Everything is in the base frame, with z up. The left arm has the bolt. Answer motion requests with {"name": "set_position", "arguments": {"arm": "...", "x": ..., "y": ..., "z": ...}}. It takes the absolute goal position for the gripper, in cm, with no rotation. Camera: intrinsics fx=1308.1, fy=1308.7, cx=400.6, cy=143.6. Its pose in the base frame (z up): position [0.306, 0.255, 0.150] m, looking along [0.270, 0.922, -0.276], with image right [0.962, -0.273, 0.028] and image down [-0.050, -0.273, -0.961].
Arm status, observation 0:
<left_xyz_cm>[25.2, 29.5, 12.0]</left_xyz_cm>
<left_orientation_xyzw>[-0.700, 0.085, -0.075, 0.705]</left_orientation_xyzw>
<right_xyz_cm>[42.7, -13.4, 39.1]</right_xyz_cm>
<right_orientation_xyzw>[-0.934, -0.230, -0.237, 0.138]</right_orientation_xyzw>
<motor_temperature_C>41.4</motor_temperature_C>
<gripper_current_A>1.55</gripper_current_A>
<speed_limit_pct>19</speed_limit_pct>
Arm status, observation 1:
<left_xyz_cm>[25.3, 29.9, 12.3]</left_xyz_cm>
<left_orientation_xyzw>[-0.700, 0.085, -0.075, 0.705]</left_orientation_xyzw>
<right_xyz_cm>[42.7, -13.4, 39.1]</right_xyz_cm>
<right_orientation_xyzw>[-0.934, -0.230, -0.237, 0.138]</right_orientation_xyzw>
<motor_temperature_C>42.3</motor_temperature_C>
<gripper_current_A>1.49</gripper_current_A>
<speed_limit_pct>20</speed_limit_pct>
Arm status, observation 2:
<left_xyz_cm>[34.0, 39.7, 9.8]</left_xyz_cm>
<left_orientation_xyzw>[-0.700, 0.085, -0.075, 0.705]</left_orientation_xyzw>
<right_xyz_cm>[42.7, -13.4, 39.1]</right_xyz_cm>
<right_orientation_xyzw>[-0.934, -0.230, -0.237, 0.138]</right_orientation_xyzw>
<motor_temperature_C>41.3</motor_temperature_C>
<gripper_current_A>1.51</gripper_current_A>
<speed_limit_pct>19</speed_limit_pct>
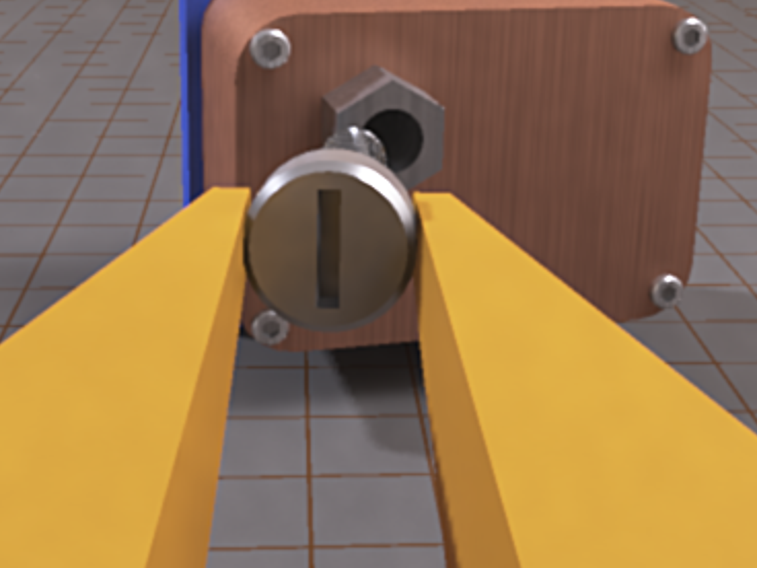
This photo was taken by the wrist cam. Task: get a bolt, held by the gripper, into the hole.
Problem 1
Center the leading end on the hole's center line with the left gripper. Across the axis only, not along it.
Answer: {"name": "set_position", "arguments": {"arm": "left", "x": 34.8, "y": 39.7, "z": 9.8}}
